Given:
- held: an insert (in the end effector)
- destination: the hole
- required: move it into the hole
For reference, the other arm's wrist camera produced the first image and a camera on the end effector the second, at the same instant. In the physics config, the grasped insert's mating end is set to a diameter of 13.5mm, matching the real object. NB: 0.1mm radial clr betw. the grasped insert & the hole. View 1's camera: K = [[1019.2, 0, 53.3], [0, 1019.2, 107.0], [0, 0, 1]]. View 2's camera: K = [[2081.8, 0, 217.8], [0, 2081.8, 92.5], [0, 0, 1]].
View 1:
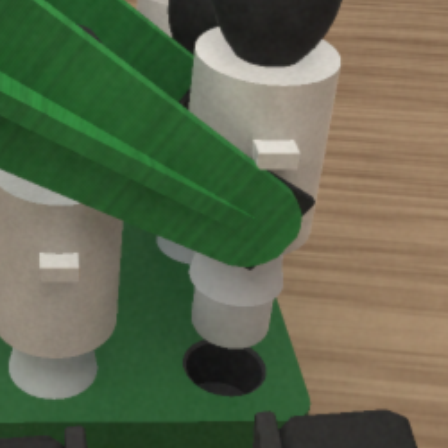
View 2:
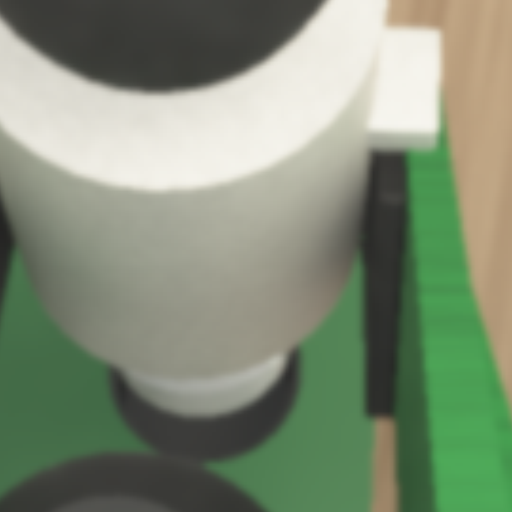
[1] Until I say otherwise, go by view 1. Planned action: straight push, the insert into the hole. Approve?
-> Yes. It's lined up and straight, so slide it straight in.
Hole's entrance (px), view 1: (224, 366)
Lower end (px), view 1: (229, 323)
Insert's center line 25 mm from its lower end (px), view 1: (245, 206)
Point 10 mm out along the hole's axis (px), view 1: (230, 323)
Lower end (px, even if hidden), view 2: (200, 328)
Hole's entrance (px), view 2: (204, 367)
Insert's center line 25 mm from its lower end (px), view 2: (188, 199)
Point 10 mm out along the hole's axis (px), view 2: (200, 326)
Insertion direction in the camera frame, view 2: [0.02, 0.42, 0.91]
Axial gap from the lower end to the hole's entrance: 10.0 mm
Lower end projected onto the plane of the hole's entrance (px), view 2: (204, 369)
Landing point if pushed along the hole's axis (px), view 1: (223, 366)
